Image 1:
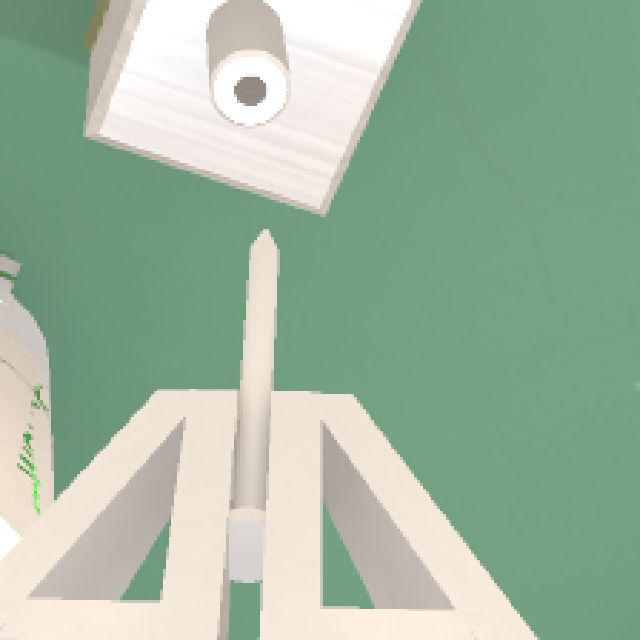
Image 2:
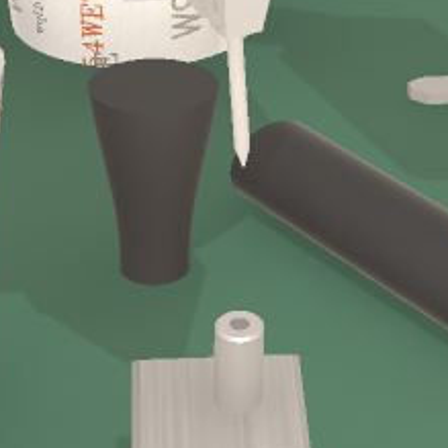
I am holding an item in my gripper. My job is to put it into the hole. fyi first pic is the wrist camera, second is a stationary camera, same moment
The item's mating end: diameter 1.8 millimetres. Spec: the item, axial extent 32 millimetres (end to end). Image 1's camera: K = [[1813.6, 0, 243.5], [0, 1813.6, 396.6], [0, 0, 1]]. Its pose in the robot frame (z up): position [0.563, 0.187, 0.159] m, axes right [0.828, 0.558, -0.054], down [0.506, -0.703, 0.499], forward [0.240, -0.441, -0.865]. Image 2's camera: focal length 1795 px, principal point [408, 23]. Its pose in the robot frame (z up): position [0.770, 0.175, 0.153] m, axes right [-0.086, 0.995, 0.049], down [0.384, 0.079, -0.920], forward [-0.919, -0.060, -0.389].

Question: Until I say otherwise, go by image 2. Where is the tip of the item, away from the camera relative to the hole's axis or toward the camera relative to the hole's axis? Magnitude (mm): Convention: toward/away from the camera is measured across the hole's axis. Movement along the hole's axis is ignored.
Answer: away, 0.1 mm

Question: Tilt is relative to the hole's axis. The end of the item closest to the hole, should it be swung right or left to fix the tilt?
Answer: It should be swung left.

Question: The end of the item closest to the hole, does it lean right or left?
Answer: It leans right.

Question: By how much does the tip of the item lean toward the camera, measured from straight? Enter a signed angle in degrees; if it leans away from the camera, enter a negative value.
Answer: 3°

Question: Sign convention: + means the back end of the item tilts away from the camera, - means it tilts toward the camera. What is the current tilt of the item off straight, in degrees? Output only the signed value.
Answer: +3
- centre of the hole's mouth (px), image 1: [250, 90]
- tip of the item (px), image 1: [265, 230]
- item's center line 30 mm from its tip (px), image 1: [248, 532]
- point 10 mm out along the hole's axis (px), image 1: [256, 146]
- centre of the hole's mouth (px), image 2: [239, 323]
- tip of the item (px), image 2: [243, 166]
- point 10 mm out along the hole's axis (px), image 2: [241, 257]
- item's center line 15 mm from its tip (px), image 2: [235, 51]
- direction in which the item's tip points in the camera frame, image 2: [0.02, 0.90, 0.44]
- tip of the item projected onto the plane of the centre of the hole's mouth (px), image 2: [240, 323]
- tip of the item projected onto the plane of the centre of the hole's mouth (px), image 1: [250, 89]

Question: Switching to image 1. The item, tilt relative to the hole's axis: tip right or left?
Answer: right
